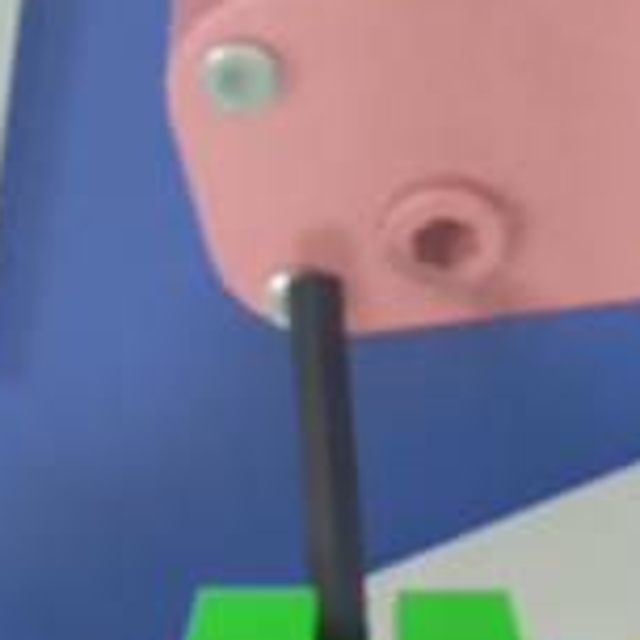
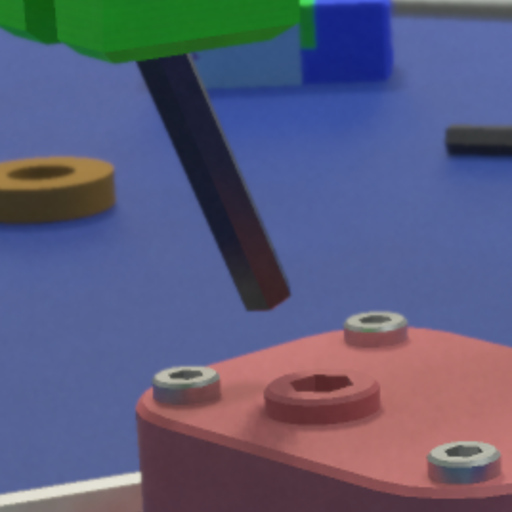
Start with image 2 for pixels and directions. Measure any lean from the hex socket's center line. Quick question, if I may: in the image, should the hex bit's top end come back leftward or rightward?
It should come back 17° rightward.
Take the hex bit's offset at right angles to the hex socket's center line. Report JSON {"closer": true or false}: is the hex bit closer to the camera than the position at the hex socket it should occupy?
{"closer": false}
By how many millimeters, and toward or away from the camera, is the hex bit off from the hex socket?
8.2 mm away from the camera.
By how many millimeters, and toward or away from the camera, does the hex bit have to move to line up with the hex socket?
8.2 mm toward the camera.
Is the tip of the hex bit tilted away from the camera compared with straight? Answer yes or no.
yes
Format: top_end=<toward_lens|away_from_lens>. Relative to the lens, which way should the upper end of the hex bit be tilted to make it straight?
top_end=away_from_lens
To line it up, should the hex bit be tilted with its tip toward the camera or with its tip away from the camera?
Tilt it 16° with its tip toward the camera.
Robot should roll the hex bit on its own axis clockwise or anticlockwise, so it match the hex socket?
anticlockwise
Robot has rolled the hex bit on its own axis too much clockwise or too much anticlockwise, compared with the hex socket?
clockwise
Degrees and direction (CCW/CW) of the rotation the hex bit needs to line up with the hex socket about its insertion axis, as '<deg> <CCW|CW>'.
10 CCW
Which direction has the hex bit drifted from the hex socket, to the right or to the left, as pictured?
It has drifted to the left.
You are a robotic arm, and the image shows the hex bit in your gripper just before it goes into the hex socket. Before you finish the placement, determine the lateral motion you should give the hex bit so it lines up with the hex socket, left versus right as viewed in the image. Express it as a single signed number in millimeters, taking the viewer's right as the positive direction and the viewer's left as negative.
+3.7 mm
